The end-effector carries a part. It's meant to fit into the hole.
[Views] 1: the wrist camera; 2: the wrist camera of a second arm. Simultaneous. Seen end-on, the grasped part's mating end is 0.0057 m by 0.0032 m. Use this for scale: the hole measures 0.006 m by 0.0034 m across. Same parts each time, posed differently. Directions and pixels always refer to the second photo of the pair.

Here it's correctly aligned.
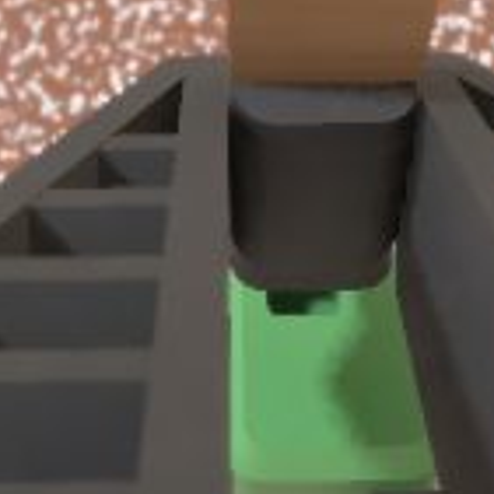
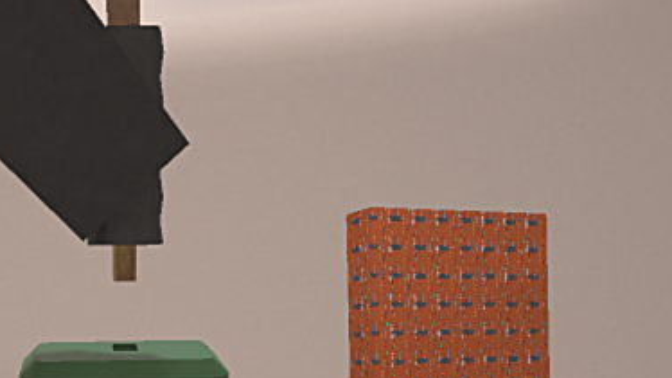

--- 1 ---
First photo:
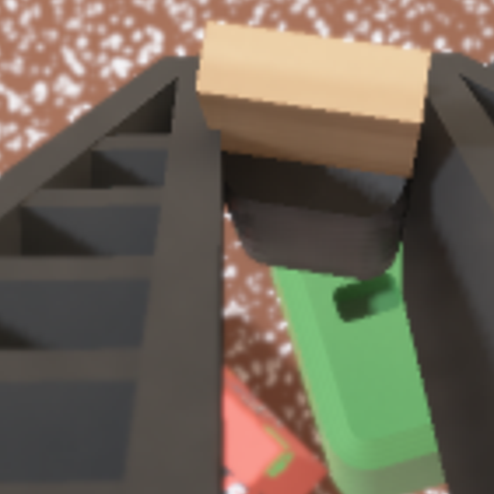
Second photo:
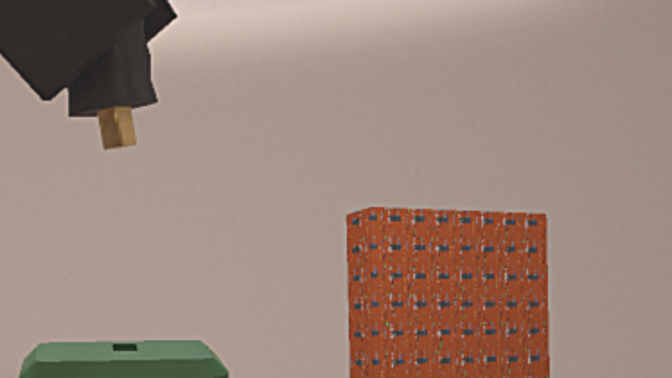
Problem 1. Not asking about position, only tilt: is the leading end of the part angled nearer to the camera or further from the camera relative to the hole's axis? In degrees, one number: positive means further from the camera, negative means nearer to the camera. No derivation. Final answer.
-1
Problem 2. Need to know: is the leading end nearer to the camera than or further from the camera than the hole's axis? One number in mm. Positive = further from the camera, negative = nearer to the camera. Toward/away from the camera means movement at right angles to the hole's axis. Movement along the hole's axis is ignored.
3

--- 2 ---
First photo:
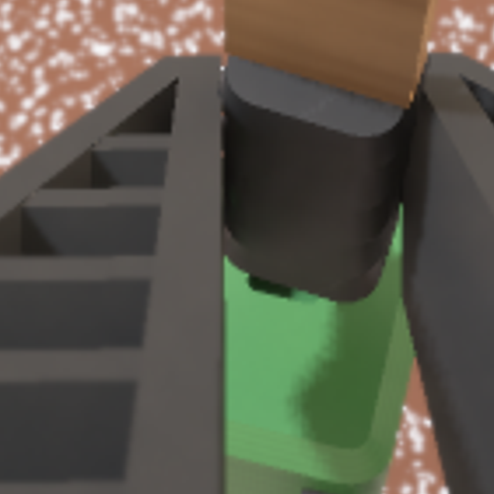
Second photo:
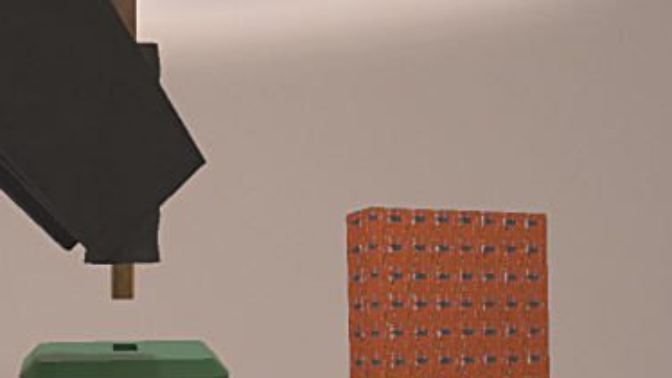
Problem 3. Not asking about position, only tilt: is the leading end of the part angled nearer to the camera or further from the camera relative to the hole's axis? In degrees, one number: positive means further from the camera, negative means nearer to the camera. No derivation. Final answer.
0
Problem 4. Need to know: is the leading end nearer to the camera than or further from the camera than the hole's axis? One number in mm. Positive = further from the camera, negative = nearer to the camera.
-2
